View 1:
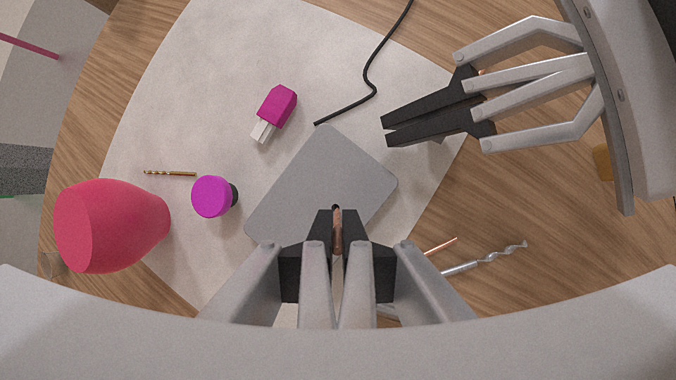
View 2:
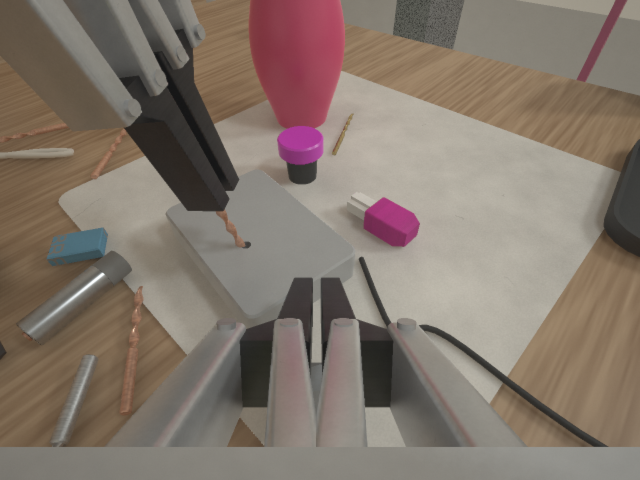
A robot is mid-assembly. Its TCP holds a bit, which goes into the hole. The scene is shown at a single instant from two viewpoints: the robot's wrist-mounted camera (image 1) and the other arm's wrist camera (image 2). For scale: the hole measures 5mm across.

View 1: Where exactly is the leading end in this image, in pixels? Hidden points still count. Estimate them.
x=337, y=211
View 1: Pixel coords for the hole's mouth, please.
x=335, y=207
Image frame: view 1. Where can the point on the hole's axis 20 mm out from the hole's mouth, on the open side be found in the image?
x=331, y=210
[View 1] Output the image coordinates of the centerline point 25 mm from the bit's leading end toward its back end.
x=337, y=223
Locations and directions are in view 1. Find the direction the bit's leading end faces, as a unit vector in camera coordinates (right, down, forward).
[0.00, -0.20, 0.98]
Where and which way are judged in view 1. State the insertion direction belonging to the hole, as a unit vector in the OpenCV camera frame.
[0.10, -0.02, 0.99]
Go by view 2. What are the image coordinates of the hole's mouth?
x=246, y=244
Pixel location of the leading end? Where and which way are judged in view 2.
x=241, y=245
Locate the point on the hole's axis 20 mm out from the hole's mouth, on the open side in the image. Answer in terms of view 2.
x=238, y=214
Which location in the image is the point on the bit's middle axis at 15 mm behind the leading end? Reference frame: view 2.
x=228, y=225
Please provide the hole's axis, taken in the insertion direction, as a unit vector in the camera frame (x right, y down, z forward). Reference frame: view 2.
[0.02, 0.67, 0.74]
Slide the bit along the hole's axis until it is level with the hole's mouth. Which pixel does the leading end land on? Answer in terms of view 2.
x=241, y=246
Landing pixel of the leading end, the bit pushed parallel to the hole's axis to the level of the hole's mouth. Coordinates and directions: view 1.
x=337, y=210
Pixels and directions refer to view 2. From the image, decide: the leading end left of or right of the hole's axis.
Left
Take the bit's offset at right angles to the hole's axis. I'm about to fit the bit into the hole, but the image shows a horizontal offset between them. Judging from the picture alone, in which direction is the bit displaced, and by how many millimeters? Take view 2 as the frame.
Left, 2 mm.
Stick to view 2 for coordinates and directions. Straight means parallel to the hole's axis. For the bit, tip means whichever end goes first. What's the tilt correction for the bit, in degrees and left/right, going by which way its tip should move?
12° left
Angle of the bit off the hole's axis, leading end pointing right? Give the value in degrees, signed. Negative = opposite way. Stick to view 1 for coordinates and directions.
-6
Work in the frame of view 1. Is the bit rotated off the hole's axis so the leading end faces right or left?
Left
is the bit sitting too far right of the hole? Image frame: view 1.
yes
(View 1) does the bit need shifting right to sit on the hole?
no
